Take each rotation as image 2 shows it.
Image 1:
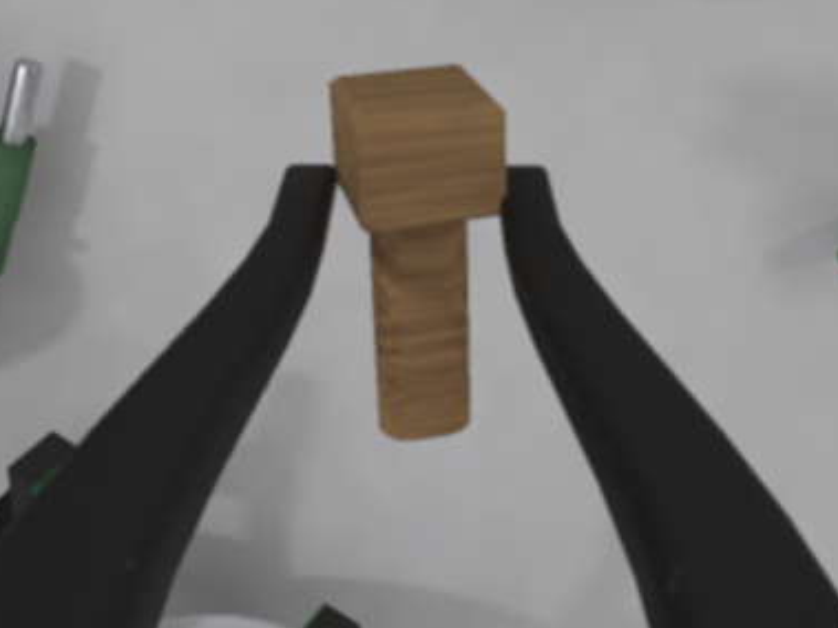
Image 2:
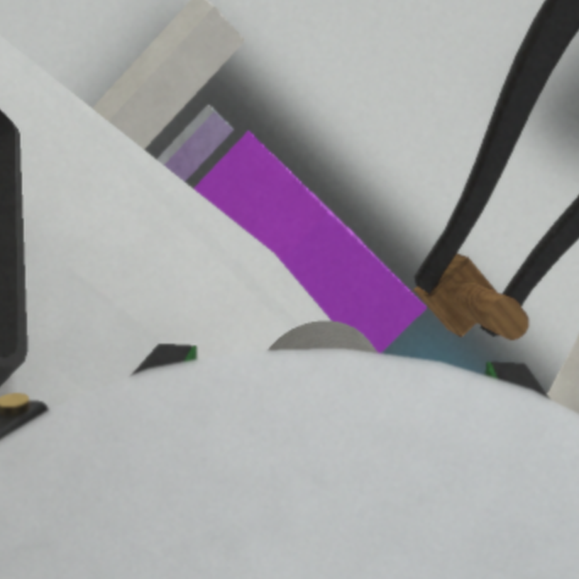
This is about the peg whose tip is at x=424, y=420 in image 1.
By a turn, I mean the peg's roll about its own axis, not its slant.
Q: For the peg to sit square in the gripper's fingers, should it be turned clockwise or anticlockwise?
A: Anticlockwise
